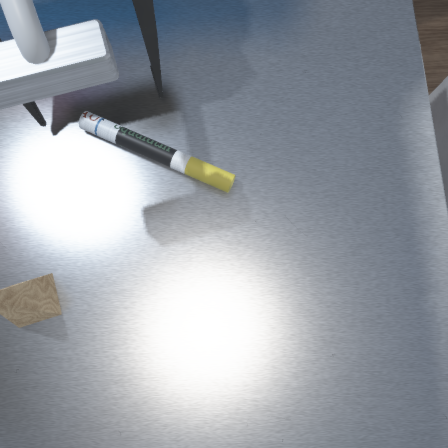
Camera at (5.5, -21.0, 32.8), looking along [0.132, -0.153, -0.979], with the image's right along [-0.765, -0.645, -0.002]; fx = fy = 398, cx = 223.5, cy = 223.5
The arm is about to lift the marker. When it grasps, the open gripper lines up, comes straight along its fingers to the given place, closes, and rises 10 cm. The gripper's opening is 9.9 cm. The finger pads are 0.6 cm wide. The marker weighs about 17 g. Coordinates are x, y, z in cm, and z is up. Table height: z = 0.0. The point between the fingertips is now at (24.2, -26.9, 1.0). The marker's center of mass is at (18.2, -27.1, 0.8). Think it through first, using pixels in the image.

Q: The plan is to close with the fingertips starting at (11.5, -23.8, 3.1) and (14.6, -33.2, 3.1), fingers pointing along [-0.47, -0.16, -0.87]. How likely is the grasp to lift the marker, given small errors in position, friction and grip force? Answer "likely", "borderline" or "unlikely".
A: Open fingertips: (188, 225) and (235, 113)
Their height above the table: 3.1 cm
Way in: clear.
Between the pads: nothing. They close 1.5 cm short of it.
Answer: unlikely
